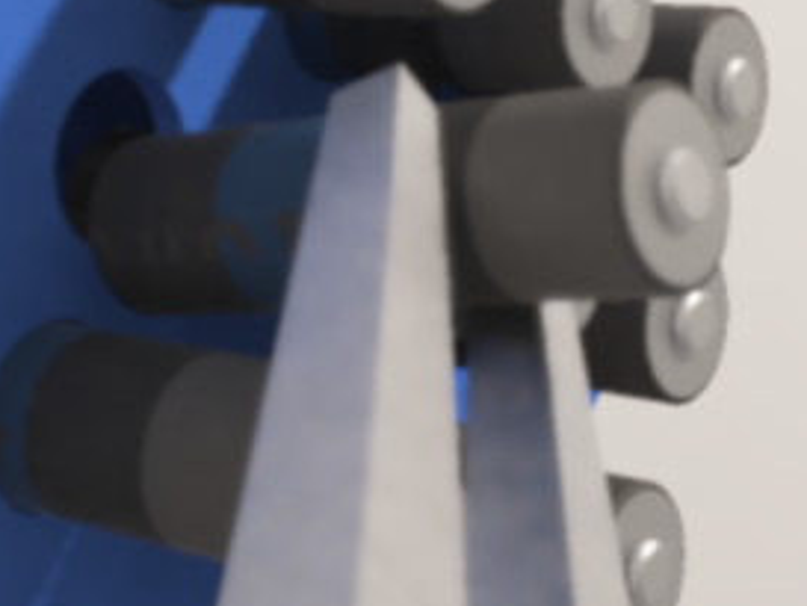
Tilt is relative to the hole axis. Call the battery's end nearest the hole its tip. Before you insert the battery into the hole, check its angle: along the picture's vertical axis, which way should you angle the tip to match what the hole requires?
Up

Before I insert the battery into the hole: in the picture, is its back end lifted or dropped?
Lifted

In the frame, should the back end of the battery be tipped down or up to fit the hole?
down

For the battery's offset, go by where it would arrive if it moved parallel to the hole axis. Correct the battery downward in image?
No

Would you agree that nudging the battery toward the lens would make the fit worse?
No
